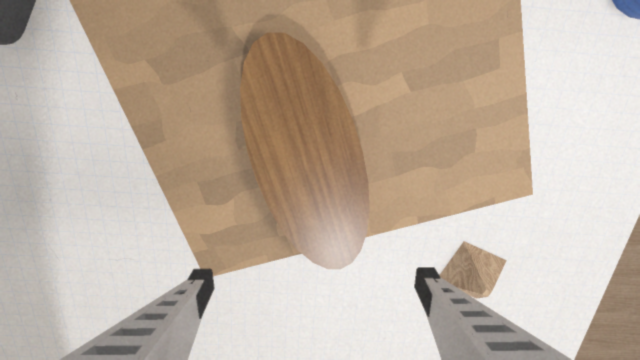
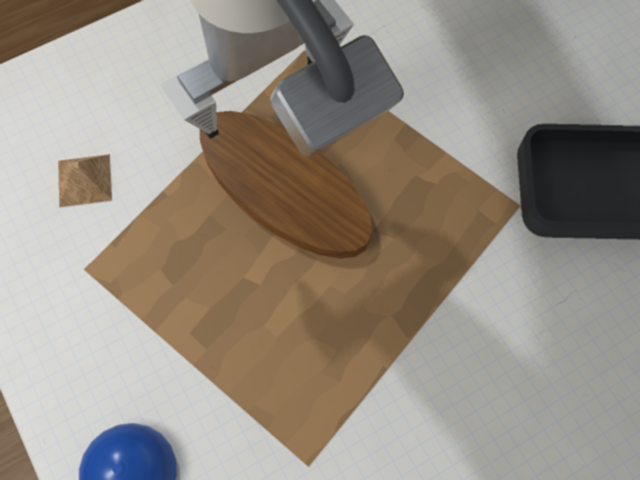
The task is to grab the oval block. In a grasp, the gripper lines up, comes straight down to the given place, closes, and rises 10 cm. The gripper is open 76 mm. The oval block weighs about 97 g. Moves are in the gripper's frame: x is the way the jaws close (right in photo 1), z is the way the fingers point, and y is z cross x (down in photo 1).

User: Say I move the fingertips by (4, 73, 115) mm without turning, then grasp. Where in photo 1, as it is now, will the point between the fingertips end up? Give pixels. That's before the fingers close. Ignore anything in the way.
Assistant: (319, 265)

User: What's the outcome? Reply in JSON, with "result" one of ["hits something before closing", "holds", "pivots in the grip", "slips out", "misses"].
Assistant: {"result": "slips out"}

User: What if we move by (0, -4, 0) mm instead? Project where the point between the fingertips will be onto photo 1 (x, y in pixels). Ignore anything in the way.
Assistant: (314, 270)

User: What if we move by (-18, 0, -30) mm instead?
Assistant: (252, 342)

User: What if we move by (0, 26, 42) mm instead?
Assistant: (314, 269)

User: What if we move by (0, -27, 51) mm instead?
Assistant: (314, 168)
